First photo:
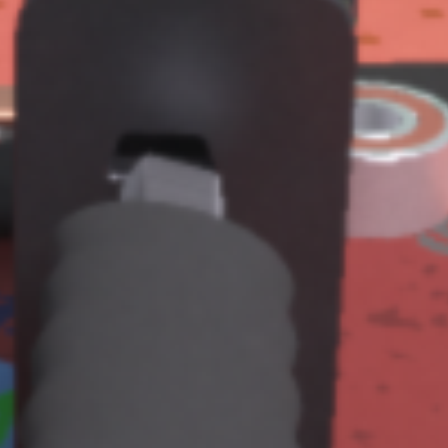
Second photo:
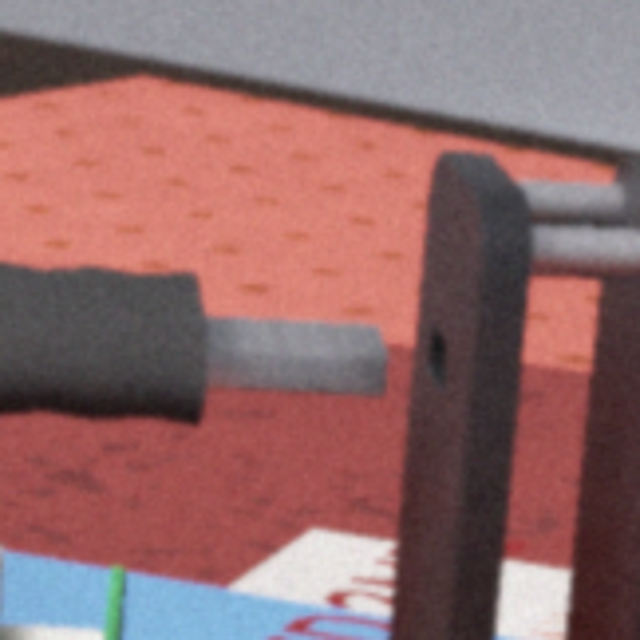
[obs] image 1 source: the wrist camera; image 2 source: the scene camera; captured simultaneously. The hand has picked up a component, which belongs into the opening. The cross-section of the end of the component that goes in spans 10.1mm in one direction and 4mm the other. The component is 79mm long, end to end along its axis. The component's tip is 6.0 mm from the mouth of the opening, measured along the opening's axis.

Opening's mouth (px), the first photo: (162, 156)
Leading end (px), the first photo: (176, 180)
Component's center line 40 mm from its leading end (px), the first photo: (166, 394)
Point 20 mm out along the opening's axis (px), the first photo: (153, 249)
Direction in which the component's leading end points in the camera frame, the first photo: [-0.05, -0.34, 0.94]
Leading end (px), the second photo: (381, 357)
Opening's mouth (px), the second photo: (437, 358)
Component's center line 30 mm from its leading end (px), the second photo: (83, 341)
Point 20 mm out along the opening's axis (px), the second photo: (240, 350)
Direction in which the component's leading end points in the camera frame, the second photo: [0.99, 0.04, 0.11]
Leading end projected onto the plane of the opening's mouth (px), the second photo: (440, 359)
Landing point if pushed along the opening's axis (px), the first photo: (178, 154)
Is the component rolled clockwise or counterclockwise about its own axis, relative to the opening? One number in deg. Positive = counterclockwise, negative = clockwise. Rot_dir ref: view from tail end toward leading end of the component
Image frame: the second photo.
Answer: -15
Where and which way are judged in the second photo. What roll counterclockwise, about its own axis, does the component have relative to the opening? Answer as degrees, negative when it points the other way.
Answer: -15
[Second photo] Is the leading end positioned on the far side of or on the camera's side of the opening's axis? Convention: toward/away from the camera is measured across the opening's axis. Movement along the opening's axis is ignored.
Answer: Camera's side
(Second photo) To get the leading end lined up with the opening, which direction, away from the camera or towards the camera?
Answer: Away
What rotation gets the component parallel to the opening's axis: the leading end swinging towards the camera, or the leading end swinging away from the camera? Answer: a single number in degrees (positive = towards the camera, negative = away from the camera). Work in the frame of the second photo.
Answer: 1
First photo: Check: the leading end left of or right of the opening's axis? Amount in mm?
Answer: Right, 1.6 mm
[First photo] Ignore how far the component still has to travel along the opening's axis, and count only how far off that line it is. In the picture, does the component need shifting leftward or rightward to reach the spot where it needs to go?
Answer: It needs shifting leftward.
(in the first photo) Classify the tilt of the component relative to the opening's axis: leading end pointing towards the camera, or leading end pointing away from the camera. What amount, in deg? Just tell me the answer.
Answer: Away, 1°
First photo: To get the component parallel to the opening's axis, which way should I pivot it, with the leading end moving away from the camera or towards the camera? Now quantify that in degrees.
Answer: Towards, 1°
